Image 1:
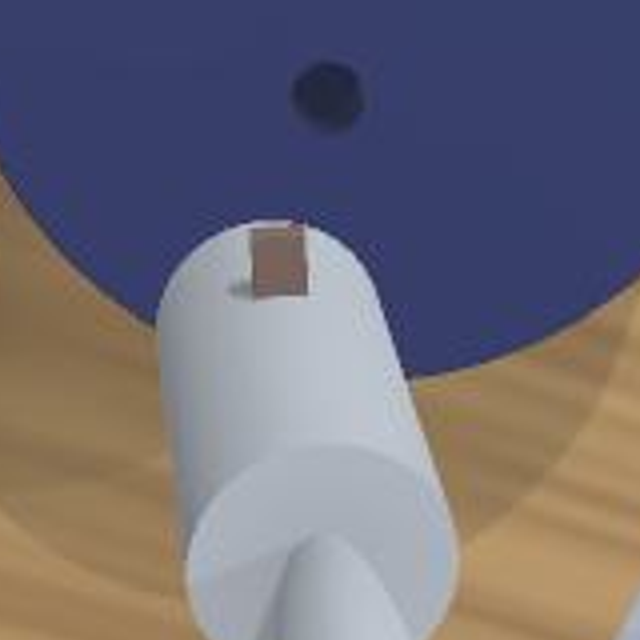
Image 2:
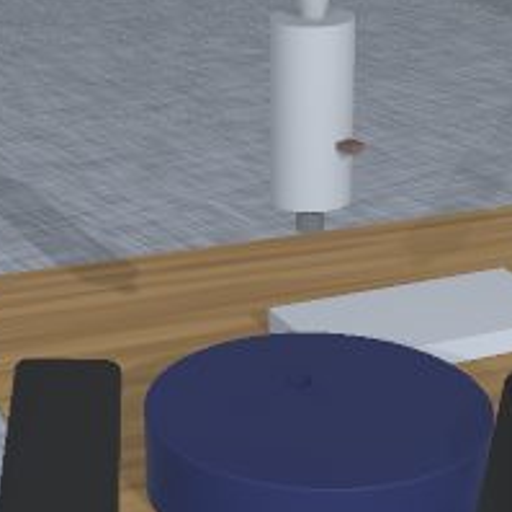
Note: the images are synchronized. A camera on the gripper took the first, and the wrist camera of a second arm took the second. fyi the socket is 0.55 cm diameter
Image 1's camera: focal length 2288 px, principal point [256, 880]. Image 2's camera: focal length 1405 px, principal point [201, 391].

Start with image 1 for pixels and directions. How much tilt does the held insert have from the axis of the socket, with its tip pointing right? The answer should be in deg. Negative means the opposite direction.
-2
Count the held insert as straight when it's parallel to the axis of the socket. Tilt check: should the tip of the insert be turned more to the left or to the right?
right
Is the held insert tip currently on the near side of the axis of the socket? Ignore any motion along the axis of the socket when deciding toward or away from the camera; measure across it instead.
No
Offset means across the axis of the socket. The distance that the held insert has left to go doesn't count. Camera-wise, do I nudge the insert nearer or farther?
nearer
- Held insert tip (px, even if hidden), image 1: [260, 296]
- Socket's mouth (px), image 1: [327, 99]
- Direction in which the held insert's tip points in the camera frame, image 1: [-0.08, -0.58, 0.81]
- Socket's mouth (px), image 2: [298, 380]
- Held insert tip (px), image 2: [310, 228]
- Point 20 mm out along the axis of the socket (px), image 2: [301, 277]
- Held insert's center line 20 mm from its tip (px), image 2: [311, 119]
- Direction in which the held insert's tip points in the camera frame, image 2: [0.03, 0.88, 0.47]
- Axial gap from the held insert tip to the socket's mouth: 26.4 mm
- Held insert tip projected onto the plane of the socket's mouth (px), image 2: [305, 364]
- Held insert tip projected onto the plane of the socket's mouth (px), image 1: [244, 158]
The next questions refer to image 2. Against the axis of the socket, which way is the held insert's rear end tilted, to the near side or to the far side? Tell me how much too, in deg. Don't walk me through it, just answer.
2° to the near side
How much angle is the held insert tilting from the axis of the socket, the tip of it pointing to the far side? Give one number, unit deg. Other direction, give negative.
2
